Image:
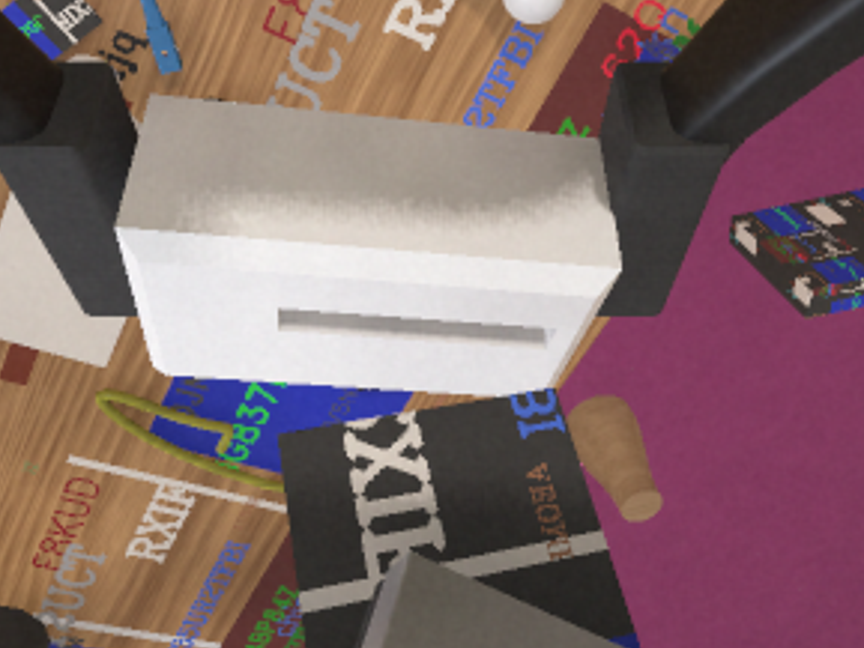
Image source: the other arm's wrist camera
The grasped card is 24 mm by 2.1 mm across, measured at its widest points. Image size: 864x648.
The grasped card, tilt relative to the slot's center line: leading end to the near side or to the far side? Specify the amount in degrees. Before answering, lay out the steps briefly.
If it were straight, the grasped card would be seen about 65° from end-on
It's seen about 68° from end-on
Its back end leans 68 - 65 = 3° to the far side, so its leading end points to the near side
Answer: near side, 3°
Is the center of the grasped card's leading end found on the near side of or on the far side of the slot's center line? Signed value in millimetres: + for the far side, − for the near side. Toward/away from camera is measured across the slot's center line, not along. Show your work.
Leading end at [419, 413], slot at [417, 329]
Gap along the axis ≈ 9.9 mm
Pushed straight in, it lands at [420, 314]
Its miss has a component of 15.0 px to the near side
Scale that way ≈ 5.53 px/mm
Offset = 15.0 / 5.53 = 2.7 mm
Answer: -2.7
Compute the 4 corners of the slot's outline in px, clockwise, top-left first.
[278, 308], [557, 328], [546, 349], [278, 330]
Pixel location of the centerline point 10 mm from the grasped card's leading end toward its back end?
[446, 529]
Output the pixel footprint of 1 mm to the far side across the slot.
5.4
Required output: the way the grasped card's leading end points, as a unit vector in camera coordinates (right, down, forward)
[-0.22, -0.83, 0.52]
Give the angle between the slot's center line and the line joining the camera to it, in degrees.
60°
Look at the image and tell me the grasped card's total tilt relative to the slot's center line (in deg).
13°
